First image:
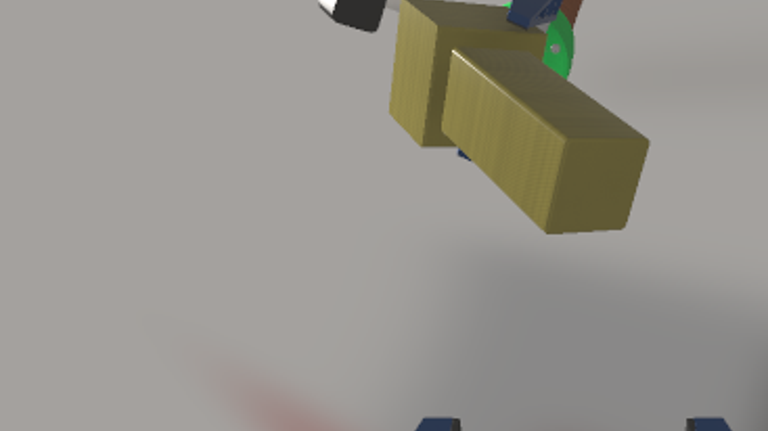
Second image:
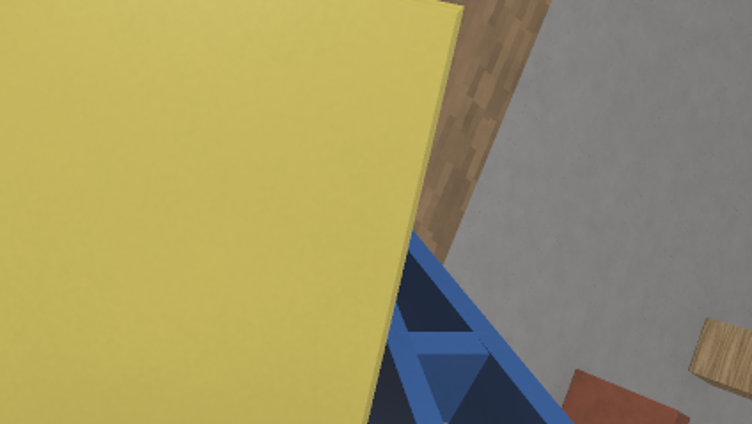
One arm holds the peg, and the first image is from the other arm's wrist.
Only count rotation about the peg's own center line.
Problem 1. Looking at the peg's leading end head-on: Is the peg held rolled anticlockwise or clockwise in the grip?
Anticlockwise
